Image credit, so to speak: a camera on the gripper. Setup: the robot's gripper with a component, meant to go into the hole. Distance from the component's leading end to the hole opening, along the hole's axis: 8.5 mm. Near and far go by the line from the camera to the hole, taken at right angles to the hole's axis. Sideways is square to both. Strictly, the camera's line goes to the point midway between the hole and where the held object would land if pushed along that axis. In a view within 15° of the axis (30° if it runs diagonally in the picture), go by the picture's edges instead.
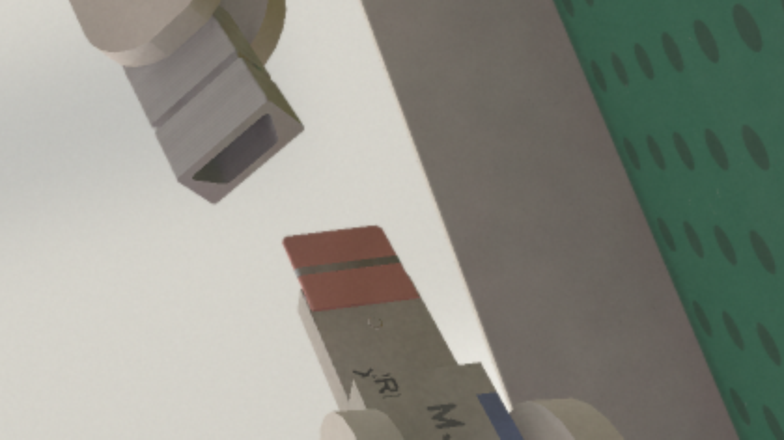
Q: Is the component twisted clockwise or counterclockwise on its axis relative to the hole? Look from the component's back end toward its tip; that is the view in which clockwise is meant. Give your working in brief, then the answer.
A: Across its tip, its midline runs from [282, 249] to [375, 237]
Matched to the hole, that would run from [292, 269] to [367, 217]
So it's rolled about 42° clockwise
Final answer: clockwise
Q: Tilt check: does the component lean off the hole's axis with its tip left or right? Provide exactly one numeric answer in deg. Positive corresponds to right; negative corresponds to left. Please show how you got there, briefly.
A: Tip at [329, 243]
20 mm back along its center line: [405, 401]
If it were straight, that would be at [423, 398]
The difference has a component of 17.1 px left
At about 10.39 px/mm, that's 17.1 / 10.39 = 1.6 mm
Its back end leans asin(1.6 / 20) = 5° that way, so its tip points right
Final answer: 5
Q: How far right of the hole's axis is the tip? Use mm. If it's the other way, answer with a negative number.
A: 3.4
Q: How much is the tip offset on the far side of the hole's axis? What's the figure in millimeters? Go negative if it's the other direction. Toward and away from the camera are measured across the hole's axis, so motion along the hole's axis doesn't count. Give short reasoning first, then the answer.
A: Tip at [329, 243], hole at [240, 154]
Gap along the axis ≈ 8.5 mm
Pushed straight in, it lands at [296, 190]
Its miss has a component of 58.2 px away from the camera
Scale that way ≈ 5.69 px/mm
Offset = 58.2 / 5.69 = 10.2 mm
Final answer: 10.2
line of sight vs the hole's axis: 49°
